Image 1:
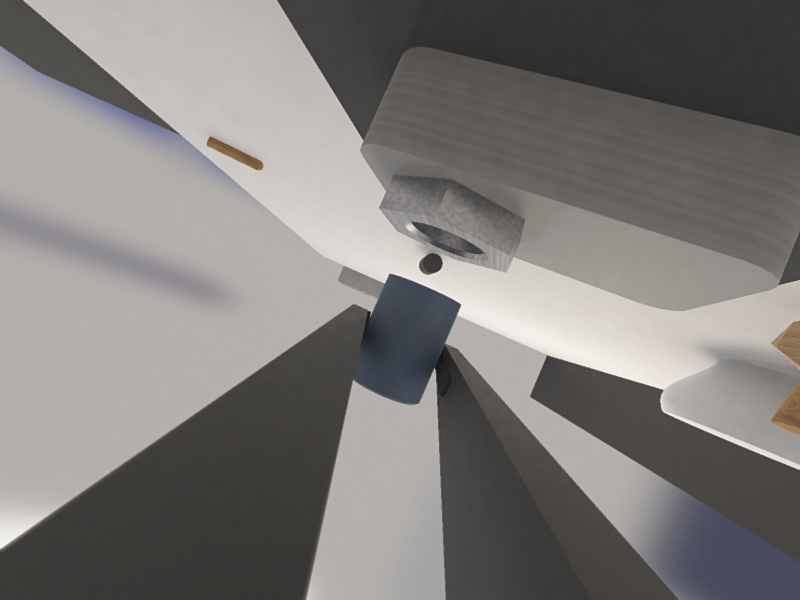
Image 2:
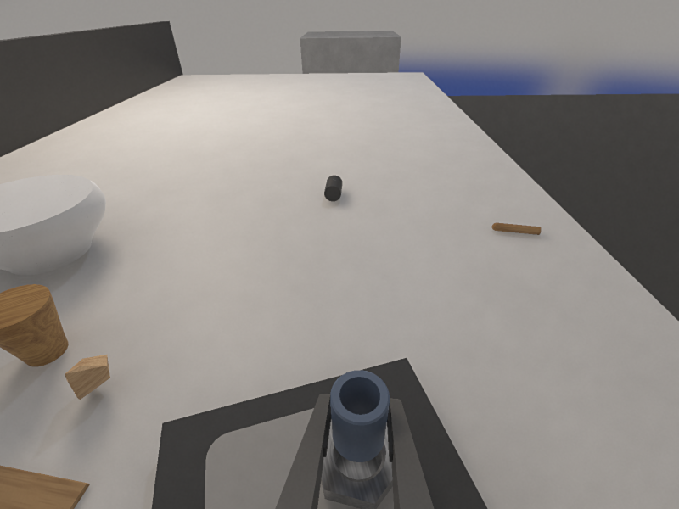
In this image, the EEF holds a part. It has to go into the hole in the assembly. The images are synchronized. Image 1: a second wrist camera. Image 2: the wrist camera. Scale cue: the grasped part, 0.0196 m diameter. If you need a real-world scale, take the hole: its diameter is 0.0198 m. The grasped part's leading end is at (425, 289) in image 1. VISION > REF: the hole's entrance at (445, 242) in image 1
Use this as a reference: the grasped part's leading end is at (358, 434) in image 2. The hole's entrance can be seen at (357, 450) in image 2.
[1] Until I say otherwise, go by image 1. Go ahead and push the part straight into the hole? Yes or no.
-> Yes. It's lined up and straight, so guide it straight in.
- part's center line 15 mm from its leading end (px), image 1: (400, 345)
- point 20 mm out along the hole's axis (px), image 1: (414, 315)
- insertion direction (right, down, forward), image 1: [0.40, -0.92, 0.04]
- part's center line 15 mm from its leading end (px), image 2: (359, 413)
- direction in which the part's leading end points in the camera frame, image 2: [0.01, 0.81, 0.59]
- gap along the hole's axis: 0.0131 m
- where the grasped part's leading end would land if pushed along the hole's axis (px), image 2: (357, 450)
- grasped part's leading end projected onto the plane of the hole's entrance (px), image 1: (445, 241)
